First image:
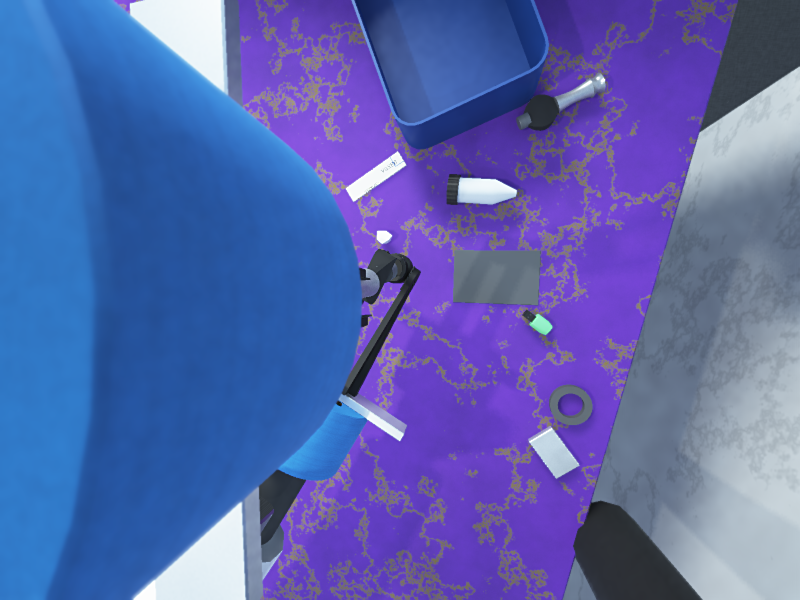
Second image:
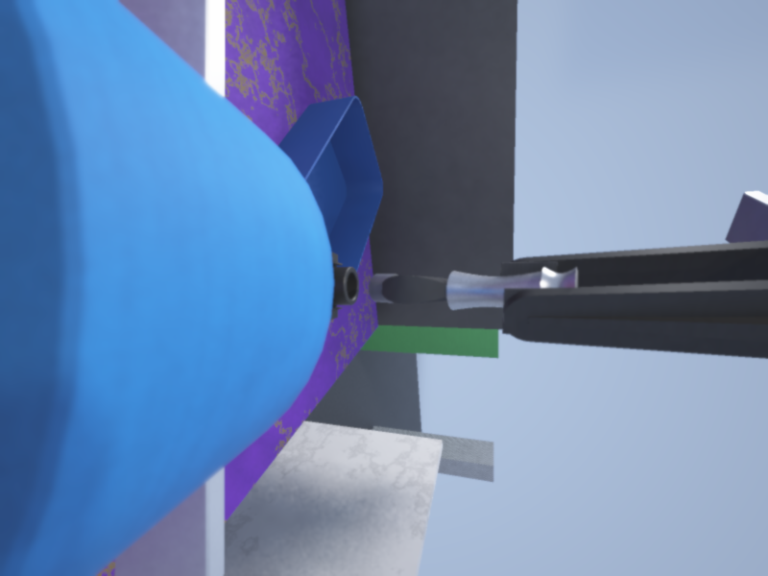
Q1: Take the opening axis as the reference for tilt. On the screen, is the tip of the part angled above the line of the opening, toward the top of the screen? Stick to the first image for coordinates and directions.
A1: Yes
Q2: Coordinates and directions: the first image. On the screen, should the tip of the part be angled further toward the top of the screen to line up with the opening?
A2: No
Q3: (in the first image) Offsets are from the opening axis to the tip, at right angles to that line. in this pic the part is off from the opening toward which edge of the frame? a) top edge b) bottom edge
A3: b
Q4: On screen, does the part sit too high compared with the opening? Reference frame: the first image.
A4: No
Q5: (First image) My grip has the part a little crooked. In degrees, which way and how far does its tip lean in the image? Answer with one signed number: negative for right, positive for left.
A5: -6°
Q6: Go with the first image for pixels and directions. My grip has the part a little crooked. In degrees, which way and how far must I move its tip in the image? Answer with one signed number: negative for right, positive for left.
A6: 6°
